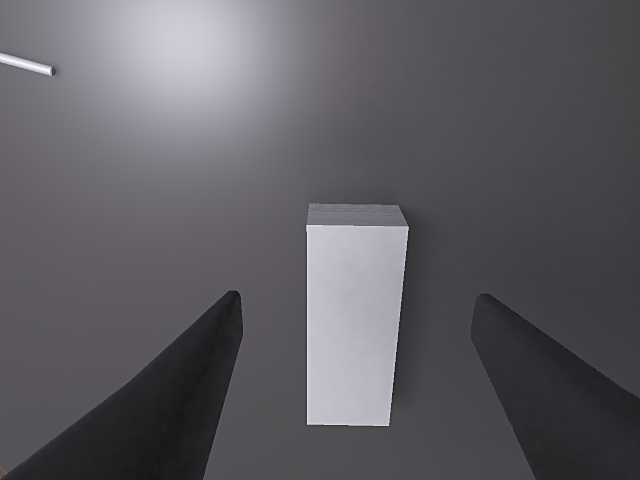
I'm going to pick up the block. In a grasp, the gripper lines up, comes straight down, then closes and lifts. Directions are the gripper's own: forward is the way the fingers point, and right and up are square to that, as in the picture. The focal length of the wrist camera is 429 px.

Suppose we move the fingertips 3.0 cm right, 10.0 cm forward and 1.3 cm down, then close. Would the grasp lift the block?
No.

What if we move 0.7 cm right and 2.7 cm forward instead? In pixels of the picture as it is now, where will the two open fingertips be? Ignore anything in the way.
(274, 271) and (467, 274)

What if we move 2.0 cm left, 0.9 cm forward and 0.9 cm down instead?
(189, 319) and (401, 322)

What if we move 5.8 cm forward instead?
(266, 238) and (430, 240)

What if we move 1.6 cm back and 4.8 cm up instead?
(215, 168) and (526, 170)
